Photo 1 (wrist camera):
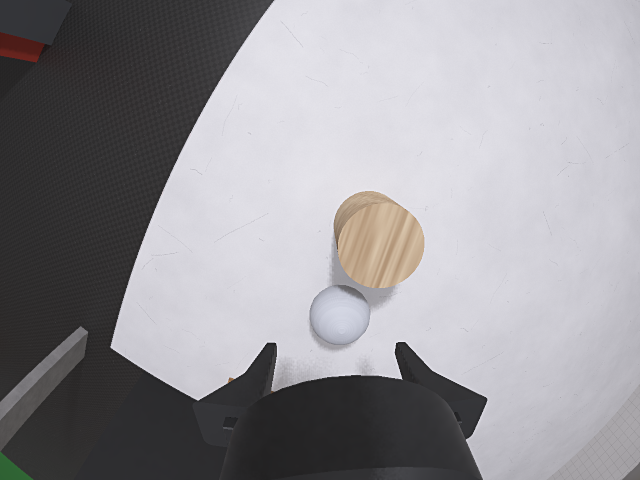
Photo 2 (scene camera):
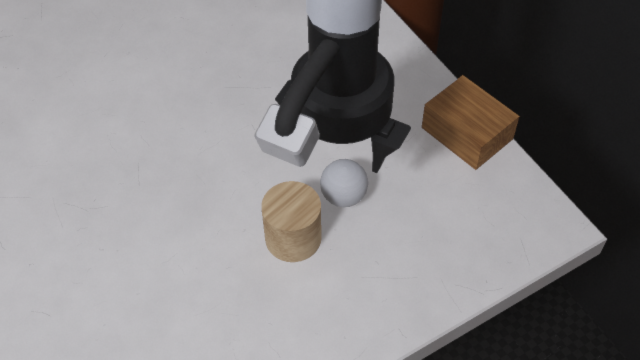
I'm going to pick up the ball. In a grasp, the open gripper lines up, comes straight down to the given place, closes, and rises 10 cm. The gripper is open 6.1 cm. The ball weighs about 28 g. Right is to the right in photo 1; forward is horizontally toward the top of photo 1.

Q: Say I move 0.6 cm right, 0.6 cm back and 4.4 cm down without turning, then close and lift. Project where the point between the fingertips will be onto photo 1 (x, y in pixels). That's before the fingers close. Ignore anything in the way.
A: (343, 316)

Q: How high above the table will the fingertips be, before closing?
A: 4.9 cm

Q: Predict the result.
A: The fingers miss it, and close on air.

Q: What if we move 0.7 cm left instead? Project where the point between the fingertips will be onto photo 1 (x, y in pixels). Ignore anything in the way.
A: (323, 349)

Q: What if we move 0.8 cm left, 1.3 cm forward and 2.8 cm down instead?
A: (320, 302)

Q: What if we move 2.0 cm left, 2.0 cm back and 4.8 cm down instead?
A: (302, 332)
